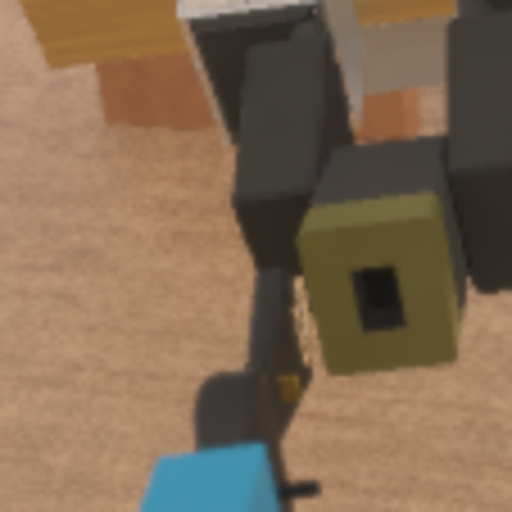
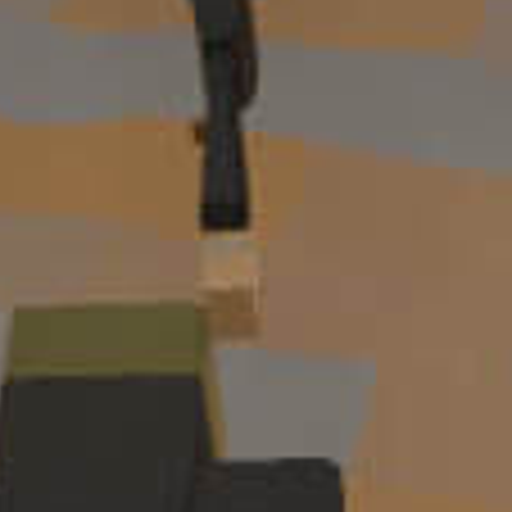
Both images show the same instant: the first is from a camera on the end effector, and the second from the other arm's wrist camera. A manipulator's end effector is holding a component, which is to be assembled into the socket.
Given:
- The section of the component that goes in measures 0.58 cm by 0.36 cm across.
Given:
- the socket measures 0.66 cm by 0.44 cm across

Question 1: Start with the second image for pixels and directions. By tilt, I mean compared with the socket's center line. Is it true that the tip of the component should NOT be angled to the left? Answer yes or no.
no

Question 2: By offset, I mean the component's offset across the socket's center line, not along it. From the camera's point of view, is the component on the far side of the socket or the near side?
The near side

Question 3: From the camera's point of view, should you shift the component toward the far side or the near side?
The far side

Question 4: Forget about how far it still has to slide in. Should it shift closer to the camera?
No

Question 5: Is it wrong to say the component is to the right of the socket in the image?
No

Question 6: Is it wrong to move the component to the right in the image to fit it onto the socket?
Yes

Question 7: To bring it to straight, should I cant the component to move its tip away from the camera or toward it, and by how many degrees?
Tip toward the camera, 2°

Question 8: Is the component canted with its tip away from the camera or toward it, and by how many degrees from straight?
Tip away from the camera, 2°
